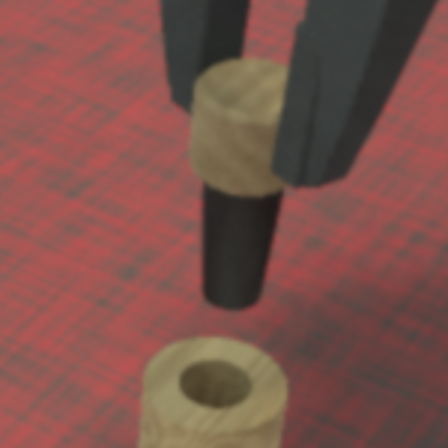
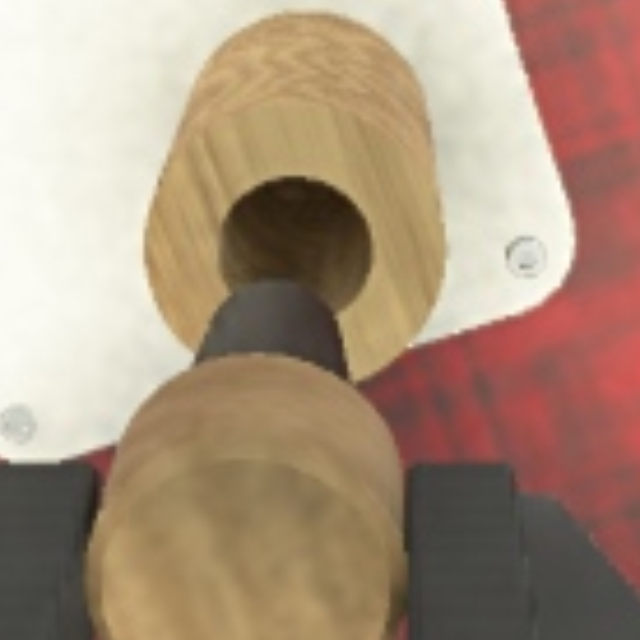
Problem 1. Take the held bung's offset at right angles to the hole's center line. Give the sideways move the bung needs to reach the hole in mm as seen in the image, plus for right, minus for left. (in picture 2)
+0.8 mm
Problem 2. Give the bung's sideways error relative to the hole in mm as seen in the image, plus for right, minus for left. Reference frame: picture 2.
-0.8 mm
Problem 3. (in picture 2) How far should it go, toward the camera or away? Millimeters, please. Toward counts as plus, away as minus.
+0.6 mm
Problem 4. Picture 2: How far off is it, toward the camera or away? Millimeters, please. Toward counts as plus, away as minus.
-0.6 mm
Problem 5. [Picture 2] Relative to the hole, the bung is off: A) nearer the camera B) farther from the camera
B
